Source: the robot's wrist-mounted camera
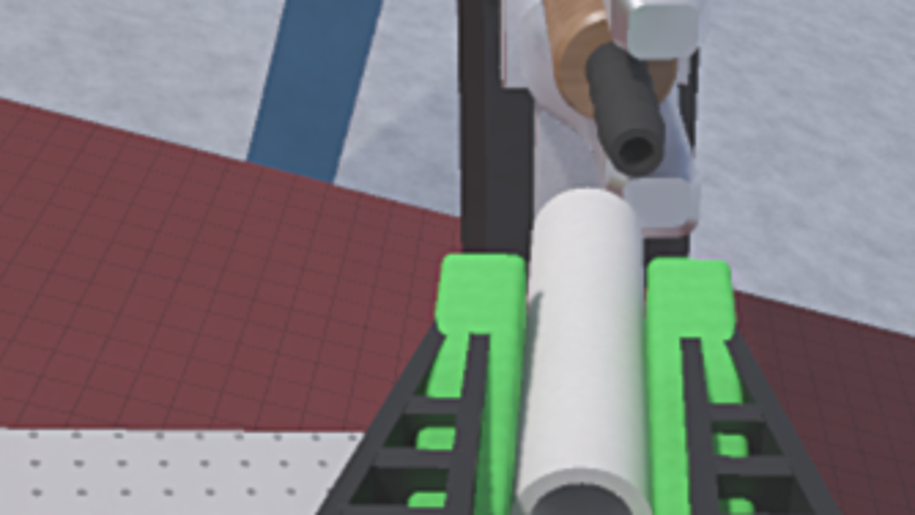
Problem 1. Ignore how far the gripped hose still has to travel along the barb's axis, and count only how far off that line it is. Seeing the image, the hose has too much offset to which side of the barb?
The left

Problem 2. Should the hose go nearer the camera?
Yes

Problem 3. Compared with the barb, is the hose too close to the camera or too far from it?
Too far

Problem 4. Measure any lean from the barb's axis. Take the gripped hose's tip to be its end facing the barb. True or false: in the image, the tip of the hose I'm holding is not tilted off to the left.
True
